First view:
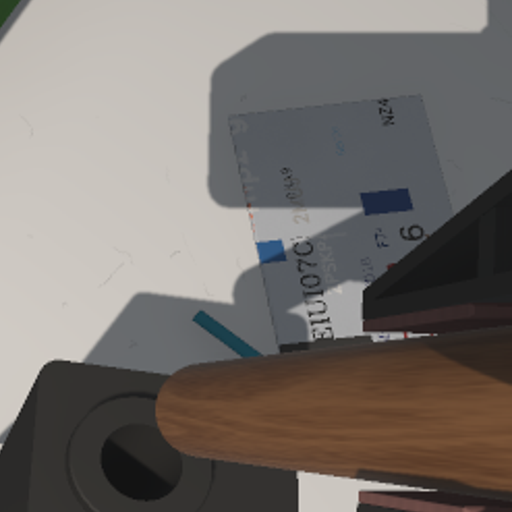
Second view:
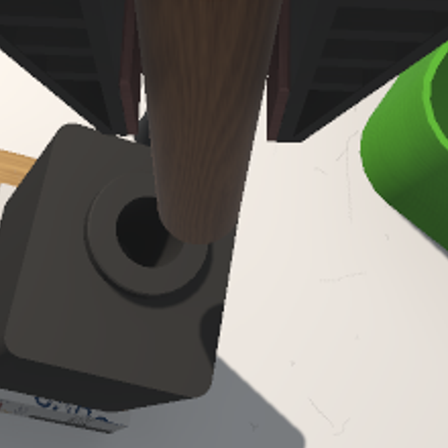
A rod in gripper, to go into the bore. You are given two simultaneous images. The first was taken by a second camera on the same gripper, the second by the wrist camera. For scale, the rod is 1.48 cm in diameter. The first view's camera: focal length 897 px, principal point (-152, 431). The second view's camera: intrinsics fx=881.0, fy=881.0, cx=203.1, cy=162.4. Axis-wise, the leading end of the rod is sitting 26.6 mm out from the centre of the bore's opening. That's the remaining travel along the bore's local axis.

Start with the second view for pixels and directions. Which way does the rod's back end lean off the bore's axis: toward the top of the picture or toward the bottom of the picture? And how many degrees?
up, 0.3°

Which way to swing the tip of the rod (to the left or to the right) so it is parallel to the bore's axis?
left
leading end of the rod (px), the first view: (202, 410)
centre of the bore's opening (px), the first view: (141, 461)
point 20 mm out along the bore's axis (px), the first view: (179, 424)
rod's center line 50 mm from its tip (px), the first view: (399, 411)
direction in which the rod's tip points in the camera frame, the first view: [-0.01, -0.03, 1.00]
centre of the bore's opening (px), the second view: (150, 231)
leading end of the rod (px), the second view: (199, 204)
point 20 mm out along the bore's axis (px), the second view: (186, 206)
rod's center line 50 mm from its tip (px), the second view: (204, 90)
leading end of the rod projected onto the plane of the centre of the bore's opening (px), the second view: (150, 237)
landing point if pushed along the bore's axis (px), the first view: (148, 462)

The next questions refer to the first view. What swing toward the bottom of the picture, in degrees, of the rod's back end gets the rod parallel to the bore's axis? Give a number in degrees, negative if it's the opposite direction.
-21.5

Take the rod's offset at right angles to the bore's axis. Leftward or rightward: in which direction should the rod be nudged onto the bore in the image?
Leftward

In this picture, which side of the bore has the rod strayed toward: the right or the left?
It has strayed toward the right.
